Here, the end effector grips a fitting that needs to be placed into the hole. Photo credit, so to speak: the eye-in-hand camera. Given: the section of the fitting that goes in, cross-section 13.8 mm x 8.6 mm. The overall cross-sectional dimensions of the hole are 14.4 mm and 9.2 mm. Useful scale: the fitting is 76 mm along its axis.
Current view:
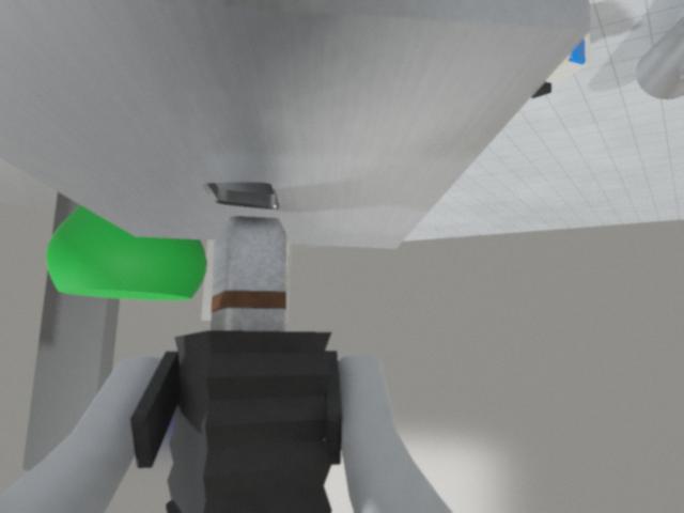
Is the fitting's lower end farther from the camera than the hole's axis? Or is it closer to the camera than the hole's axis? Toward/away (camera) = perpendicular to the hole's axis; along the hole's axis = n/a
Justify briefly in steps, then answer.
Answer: Tip at (248, 224), hole at (243, 196)
Gap along the axis ≈ 3.2 mm
Pushed straight in, it lands at (249, 204)
Its miss has a component of 7.6 px farther from the camera
Scale that way ≈ 1.63 px/mm
Offset = 7.6 / 1.63 = 4.7 mm
=> farther

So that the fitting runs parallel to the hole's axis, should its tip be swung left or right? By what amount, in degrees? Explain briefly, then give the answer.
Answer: Tip at (248, 224)
30 mm back along its center line: (242, 424)
If it were straight, that would be at (234, 423)
The difference has a component of 8.1 px right
At about 6.94 px/mm, that's 8.1 / 6.94 = 1.2 mm
Its rear end leans asin(1.2 / 30) = 2° that way, so its tip points left
=> 2° right

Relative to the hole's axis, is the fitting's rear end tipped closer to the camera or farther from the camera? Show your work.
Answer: Tip at (248, 224)
30 mm back along its center line: (242, 424)
If it were straight, that would be at (234, 423)
The difference has a component of 1.0 px closer to the camera
At about 1.07 px/mm, that's 1.0 / 1.07 = 0.9 mm
Its rear end leans asin(0.9 / 30) = 2° that way, so its tip points farther from the camera
=> closer

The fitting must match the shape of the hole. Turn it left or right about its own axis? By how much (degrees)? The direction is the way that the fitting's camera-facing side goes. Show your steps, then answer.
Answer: Across its tip, its midline runs from (226, 221) to (269, 226)
Matched to the hole, that would run from (225, 223) to (270, 224)
So it's rolled about 23° right
=> 23° left

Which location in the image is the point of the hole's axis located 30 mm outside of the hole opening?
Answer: (228, 404)

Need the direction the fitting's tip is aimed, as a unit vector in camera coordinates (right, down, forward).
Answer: [-0.01, -0.98, 0.18]

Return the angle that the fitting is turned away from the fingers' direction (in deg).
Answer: 60

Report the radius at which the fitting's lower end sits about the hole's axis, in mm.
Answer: 4.8

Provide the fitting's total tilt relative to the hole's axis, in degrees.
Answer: 3
